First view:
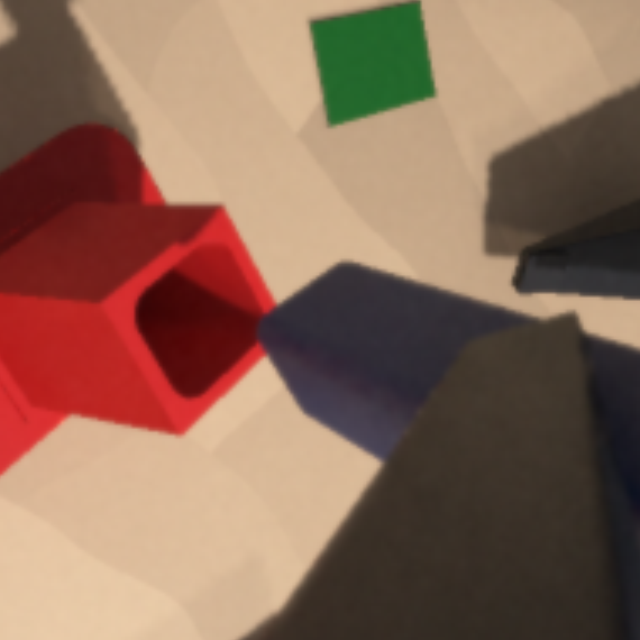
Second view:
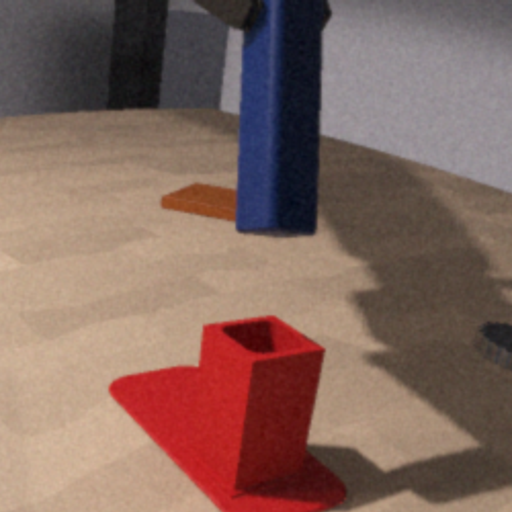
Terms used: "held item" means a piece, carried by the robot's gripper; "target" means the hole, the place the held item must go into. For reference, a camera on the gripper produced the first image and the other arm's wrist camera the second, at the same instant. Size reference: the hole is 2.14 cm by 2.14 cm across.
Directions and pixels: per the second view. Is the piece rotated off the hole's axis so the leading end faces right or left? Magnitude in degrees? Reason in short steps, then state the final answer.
Leading end at x=275, y=234
50 mm back along its center line: x=281, y=70
If it were straight, that would be at x=299, y=64
The difference has a component of 18.0 px left
At about 3.58 px/mm, that's 18.0 / 3.58 = 5.0 mm
Its tail end leans asin(5.0 / 50) = 6° that way, so its leading end points right
Answer: 6° right
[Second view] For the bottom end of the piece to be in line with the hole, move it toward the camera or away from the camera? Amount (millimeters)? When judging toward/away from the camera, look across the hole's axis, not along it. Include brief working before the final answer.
The second view: leading end at x=275, y=234, hole at x=263, y=336
The first view: leading end at x=330, y=338, hole at x=202, y=318
Let g be the gap along the axis, d the offset away from the second view's camera, and s the offset to the right in the second view
s ≈ -0.9 mm
In the second view it looks 30.1 mm out along the axis: 0.92 g + 0.39 d = 30.1
In the first view it looks 18.6 mm out along the axis: 0.6 g - 0.8 d - 0.06 s = 18.6
Solving: g = 32.3 mm, d = 1.0 mm
Answer: 1.0 mm toward
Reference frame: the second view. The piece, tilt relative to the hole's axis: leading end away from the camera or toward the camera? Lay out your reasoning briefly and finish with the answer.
If it were straight, the piece would be seen about 75° from end-on
It's seen about 95° from end-on
Its tail end leans 95 - 75 = 20° away from the camera, so its leading end points toward the camera
Answer: toward
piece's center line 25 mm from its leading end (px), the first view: x=401, y=370
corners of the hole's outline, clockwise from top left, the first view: x=123, y=306, x=219, y=228, x=273, y=328, x=186, y=411
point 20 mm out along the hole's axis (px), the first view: x=282, y=326
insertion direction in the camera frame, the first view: [-0.80, 0.03, 0.60]
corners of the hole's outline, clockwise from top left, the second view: x=215, y=327, x=271, y=319, x=312, y=346, x=255, y=355
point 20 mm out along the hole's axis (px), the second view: x=272, y=275
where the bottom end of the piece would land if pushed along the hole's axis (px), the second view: x=261, y=334
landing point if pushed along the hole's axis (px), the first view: x=197, y=323
